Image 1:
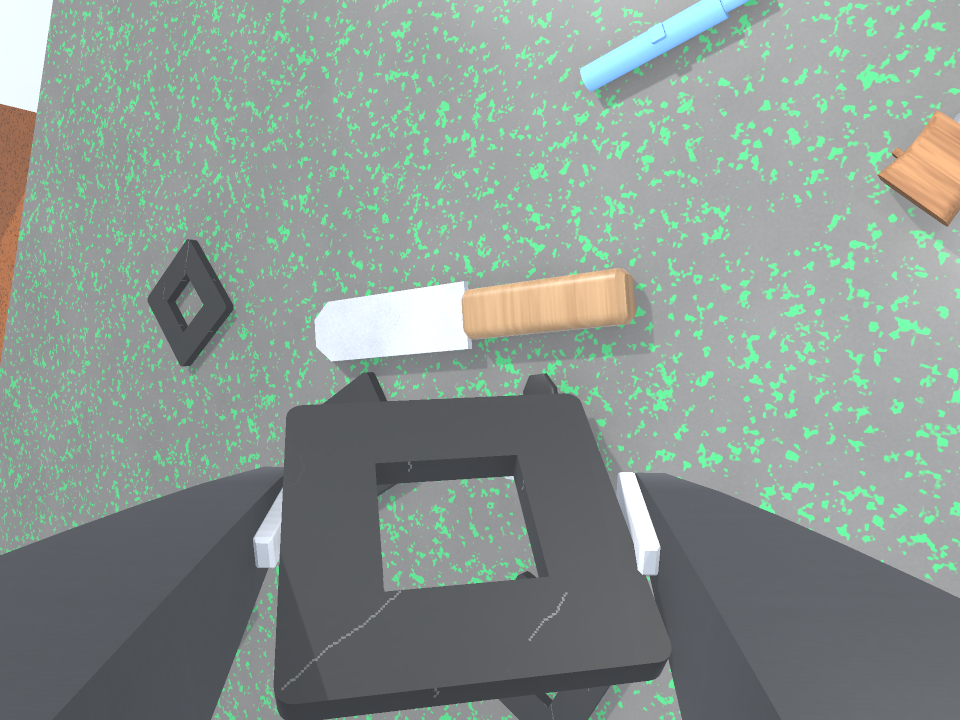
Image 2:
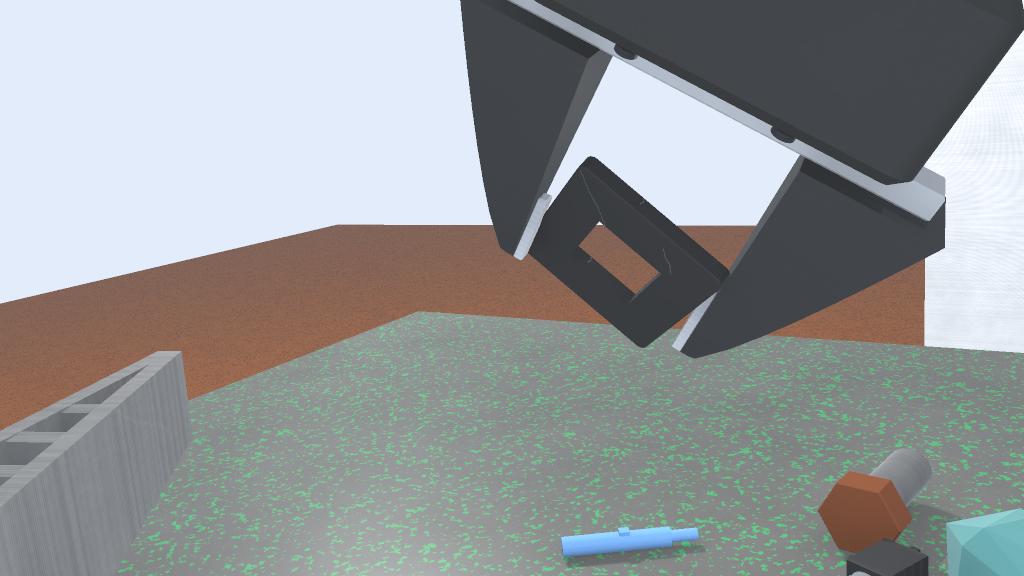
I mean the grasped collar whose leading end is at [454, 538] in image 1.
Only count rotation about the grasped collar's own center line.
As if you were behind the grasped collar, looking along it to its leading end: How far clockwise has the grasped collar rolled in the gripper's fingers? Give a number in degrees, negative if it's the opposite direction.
-11
